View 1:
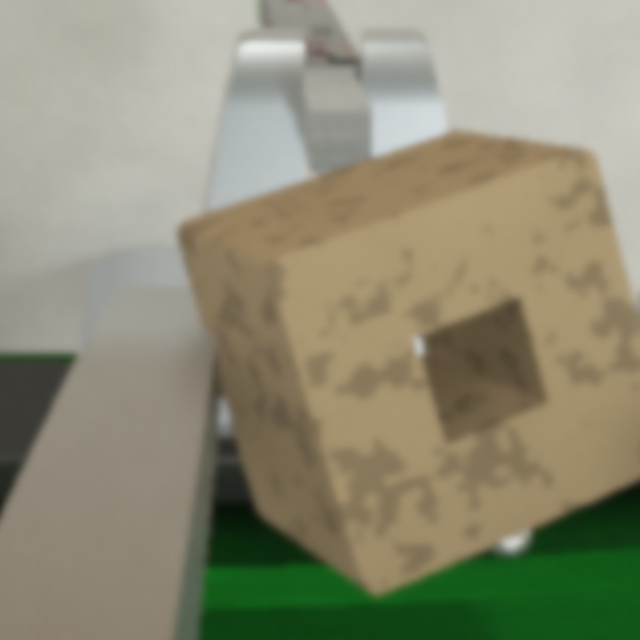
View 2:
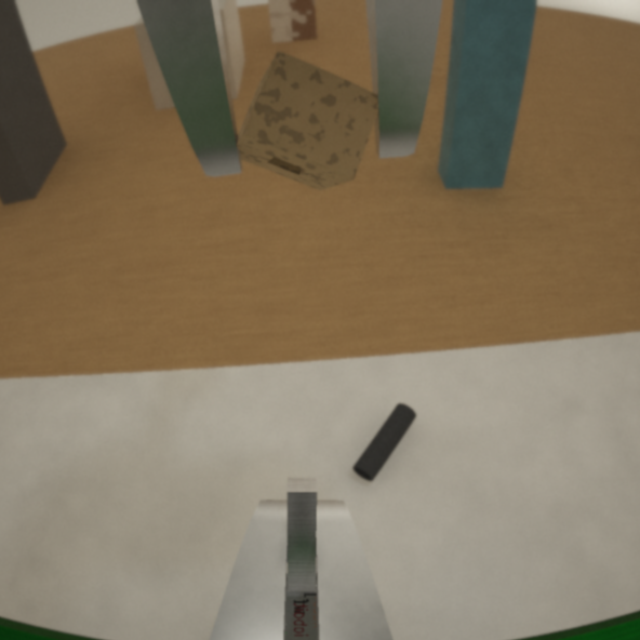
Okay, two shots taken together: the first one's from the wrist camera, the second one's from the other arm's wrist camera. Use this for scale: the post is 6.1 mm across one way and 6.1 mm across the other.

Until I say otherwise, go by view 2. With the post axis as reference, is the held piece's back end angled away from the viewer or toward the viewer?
away
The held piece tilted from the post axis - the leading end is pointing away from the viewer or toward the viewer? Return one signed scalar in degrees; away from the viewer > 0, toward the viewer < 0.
-6
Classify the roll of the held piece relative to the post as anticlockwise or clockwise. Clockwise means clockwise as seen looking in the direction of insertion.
anticlockwise
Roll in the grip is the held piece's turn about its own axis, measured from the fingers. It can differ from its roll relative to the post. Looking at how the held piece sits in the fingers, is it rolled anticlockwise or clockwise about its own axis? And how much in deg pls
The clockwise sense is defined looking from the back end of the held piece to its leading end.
anticlockwise, 16°
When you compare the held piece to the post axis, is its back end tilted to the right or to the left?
right
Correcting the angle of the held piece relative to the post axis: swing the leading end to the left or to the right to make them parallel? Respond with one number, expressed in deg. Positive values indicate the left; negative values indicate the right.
-19
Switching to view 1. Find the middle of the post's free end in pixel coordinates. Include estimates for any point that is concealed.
(341, 141)
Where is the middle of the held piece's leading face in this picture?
(363, 323)
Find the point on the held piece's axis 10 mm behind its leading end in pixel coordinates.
(433, 351)
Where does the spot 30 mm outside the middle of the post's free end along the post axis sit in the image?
(369, 211)
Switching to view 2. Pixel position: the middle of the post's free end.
(302, 484)
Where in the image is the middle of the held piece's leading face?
(286, 166)
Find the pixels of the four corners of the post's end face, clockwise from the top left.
(287, 477), (316, 477), (317, 491), (286, 491)
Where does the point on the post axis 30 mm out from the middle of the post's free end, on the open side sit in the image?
(303, 342)
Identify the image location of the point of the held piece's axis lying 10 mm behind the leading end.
(305, 118)
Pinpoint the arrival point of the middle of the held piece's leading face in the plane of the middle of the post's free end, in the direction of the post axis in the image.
(285, 483)
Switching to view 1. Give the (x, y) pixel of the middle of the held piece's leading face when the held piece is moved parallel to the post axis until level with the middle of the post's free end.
(306, 138)
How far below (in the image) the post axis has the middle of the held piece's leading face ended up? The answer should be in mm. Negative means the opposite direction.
0
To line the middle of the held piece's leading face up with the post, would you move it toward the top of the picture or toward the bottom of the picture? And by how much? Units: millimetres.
0 mm
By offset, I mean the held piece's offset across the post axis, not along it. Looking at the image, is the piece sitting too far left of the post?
Yes
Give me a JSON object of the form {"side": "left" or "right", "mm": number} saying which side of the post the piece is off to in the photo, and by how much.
{"side": "left", "mm": 3}
